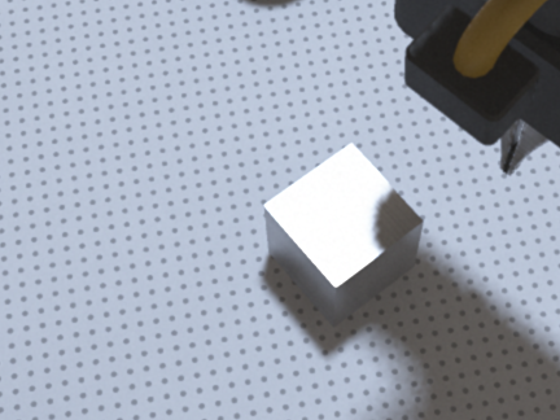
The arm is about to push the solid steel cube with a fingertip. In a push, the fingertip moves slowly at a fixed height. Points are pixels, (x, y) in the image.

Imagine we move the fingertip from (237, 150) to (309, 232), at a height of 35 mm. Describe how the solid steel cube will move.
It slides, and turns counterclockwise by about 20° (seen from above).
